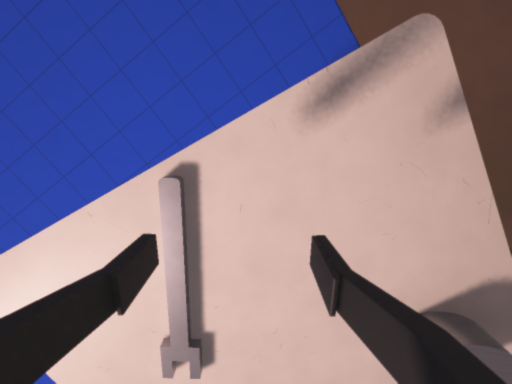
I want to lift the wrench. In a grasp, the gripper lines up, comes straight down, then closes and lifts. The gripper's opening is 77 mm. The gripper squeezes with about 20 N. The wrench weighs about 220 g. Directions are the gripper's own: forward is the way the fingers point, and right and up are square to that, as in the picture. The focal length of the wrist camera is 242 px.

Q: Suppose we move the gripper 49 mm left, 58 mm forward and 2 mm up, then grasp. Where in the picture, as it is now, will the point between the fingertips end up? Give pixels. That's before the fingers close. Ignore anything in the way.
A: (174, 207)

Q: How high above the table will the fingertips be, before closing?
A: 6 mm

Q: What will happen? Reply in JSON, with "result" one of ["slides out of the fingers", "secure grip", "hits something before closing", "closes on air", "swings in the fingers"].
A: {"result": "secure grip"}

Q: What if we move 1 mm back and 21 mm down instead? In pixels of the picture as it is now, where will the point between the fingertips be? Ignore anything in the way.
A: (234, 285)

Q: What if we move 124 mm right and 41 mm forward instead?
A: (424, 220)
